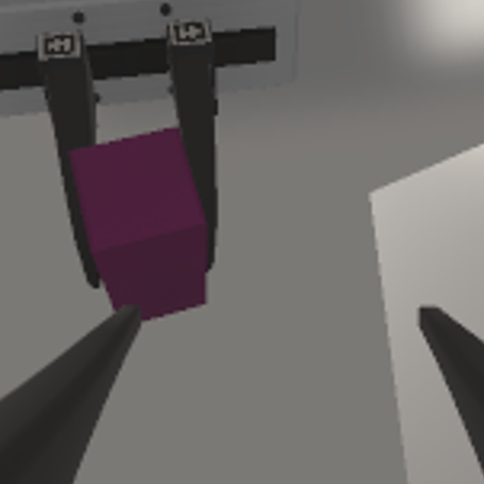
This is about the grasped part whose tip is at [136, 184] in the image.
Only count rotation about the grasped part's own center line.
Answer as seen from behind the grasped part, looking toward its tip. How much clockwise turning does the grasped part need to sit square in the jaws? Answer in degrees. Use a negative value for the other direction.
-7
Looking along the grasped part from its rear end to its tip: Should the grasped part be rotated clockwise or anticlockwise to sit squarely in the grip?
anticlockwise
